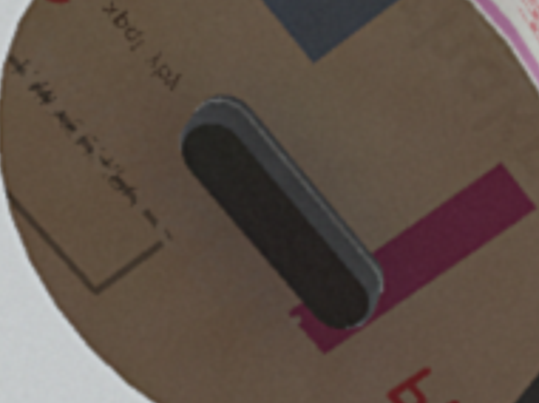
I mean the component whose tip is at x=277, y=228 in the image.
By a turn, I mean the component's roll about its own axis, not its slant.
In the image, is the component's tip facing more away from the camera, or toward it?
Toward
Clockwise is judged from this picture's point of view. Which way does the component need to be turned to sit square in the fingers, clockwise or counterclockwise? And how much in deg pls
Clockwise, 18.0 degrees
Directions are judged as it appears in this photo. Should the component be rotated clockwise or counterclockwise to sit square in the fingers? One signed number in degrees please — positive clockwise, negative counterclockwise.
+18.0
